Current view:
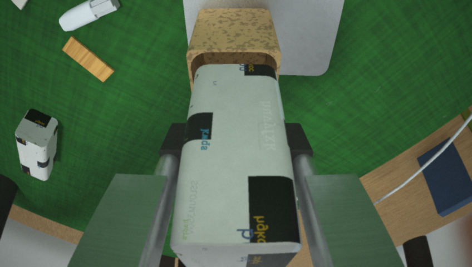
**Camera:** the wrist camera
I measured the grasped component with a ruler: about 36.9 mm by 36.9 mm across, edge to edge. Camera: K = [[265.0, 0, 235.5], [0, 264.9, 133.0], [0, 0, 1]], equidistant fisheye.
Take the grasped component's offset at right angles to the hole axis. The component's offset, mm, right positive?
1.0 mm
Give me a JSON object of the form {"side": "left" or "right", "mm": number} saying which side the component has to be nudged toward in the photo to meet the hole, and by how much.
{"side": "left", "mm": 1.0}
